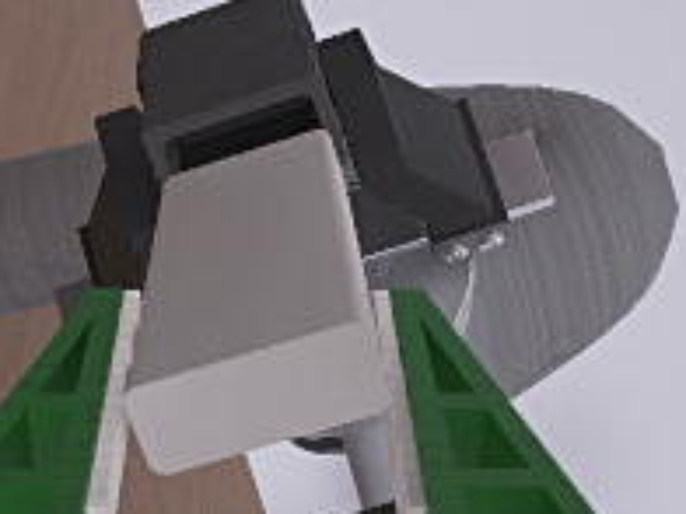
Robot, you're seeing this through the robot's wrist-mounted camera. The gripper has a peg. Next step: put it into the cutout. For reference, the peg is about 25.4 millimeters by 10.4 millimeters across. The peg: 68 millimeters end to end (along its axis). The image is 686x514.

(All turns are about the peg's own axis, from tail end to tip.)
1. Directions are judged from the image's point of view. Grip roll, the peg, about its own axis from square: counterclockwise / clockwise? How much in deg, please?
counterclockwise, 18°
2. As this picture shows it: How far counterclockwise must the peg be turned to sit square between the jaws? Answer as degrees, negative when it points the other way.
-18
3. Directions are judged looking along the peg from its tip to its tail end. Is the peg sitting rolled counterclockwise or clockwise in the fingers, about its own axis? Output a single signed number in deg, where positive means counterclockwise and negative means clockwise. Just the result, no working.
-18
